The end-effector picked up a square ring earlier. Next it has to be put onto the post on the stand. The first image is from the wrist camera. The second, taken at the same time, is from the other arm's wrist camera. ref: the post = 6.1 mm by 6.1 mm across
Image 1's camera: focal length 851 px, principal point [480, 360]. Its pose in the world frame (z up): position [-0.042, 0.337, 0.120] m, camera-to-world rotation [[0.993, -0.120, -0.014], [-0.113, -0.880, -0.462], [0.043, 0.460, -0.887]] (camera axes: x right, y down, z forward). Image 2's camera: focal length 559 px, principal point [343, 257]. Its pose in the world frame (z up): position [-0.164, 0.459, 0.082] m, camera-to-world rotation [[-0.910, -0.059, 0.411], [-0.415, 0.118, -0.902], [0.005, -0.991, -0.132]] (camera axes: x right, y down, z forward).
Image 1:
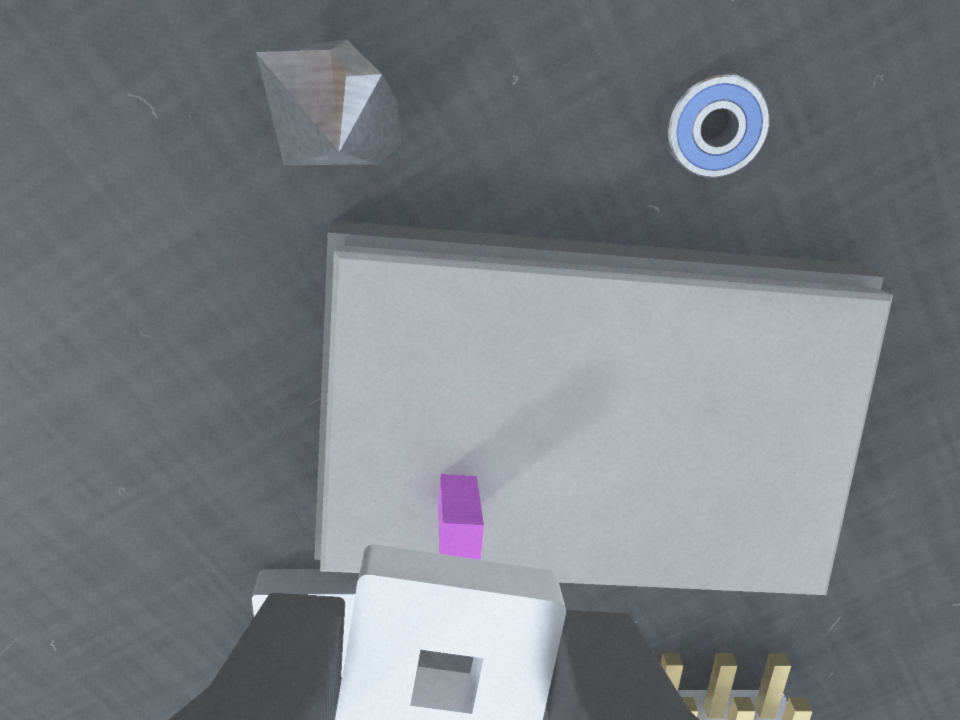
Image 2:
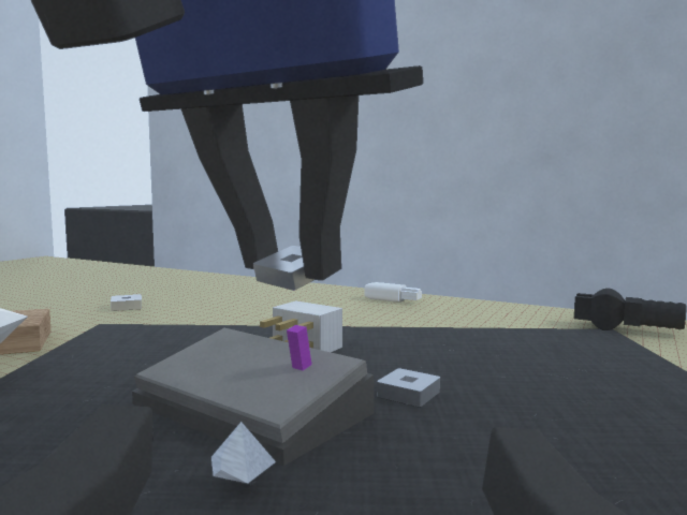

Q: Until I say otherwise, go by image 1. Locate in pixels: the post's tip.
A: [461, 542]
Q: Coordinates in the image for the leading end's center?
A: [446, 643]
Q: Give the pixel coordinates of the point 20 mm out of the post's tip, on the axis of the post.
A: [468, 619]
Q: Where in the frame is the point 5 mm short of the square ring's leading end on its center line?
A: [446, 667]
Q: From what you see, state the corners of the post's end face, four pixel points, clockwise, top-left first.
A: [442, 523], [484, 525], [480, 562], [439, 560]
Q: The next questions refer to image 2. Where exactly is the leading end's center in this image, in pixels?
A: [294, 275]
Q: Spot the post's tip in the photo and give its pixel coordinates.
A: [296, 328]
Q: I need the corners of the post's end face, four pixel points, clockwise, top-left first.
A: [286, 330], [295, 324], [306, 326], [297, 332]
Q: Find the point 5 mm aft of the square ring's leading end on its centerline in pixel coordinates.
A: [292, 264]
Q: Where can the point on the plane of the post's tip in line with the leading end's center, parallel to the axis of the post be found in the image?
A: [302, 328]
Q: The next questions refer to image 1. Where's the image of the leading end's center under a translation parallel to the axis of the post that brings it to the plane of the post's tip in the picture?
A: [442, 547]
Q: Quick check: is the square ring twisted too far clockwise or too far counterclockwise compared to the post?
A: clockwise
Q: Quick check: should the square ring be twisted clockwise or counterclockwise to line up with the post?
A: counterclockwise
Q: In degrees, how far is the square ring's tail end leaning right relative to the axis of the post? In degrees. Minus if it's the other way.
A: -1.1
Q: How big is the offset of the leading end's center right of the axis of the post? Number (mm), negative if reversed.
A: -3
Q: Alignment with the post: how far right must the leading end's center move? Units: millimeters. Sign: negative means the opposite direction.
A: 3
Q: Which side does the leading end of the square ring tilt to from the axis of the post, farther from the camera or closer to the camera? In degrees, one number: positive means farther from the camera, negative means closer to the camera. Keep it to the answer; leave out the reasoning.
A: 3.1
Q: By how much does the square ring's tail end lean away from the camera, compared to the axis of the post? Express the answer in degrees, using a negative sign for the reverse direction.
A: -3.1
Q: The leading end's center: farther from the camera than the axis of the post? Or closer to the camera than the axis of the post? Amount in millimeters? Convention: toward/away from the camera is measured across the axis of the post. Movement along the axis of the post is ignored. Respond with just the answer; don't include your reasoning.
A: Farther, 1 mm
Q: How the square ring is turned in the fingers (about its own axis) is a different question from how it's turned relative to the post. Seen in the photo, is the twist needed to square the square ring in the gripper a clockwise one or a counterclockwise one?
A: It's a counterclockwise twist.
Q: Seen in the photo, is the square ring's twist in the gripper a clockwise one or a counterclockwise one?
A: It's a clockwise twist.
